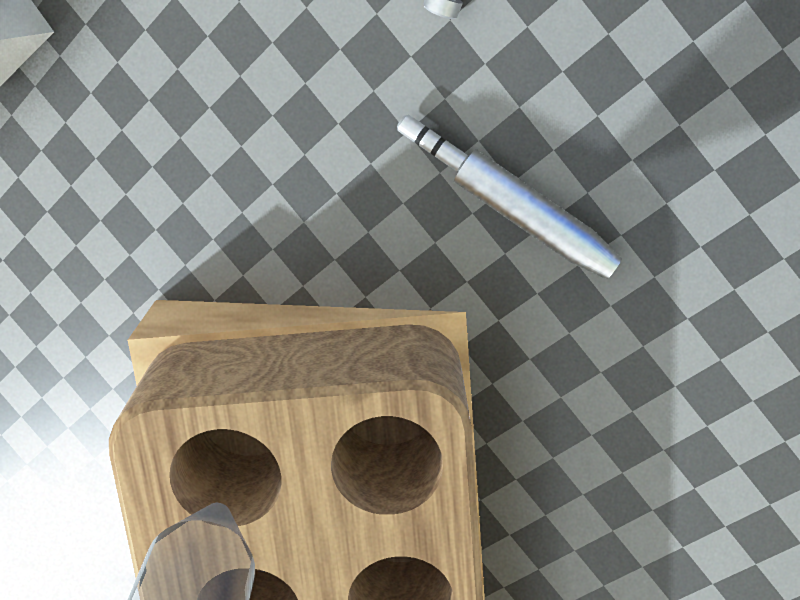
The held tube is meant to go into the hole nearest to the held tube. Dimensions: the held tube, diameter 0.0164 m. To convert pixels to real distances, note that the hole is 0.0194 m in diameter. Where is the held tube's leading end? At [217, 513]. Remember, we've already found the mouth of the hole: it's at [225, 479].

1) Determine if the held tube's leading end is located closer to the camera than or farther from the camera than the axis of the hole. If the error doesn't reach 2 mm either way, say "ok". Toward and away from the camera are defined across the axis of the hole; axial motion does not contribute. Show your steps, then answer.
Tip at [217, 513], hole at [225, 479]
Gap along the axis ≈ 8.6 mm
Pushed straight in, it lands at [226, 486]
Its miss has a component of 6.7 px farther from the camera
Scale that way ≈ 5.02 px/mm
Offset = 6.7 / 5.02 = 1.3 mm
=> ok
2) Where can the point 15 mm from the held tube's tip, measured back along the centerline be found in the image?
[200, 568]
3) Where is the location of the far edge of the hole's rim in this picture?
[211, 524]
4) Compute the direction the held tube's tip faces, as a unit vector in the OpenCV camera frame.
[-0.01, -0.34, 0.94]
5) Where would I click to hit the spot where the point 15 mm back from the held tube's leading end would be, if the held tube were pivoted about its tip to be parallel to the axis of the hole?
[200, 568]
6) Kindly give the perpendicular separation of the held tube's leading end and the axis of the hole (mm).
1.4
